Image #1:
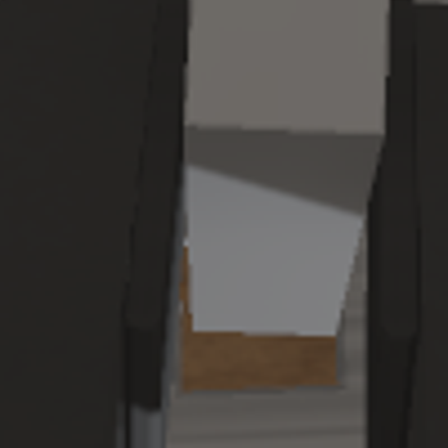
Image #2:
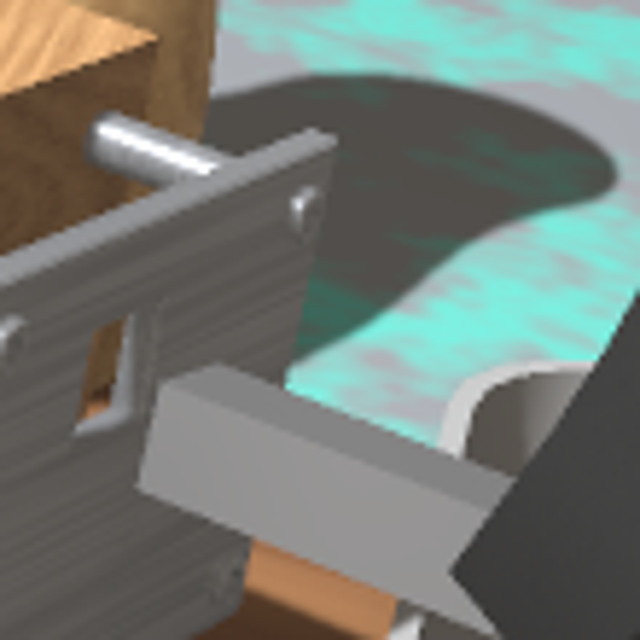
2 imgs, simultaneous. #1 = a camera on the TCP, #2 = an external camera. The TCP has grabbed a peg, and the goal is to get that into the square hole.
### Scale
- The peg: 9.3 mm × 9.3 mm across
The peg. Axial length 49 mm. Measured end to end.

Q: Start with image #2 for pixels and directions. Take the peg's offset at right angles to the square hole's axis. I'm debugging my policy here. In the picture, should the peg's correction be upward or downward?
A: Upward
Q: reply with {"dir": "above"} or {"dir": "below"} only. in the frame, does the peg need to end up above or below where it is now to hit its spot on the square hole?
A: {"dir": "above"}
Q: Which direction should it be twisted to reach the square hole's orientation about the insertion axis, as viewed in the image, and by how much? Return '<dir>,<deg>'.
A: counterclockwise,5
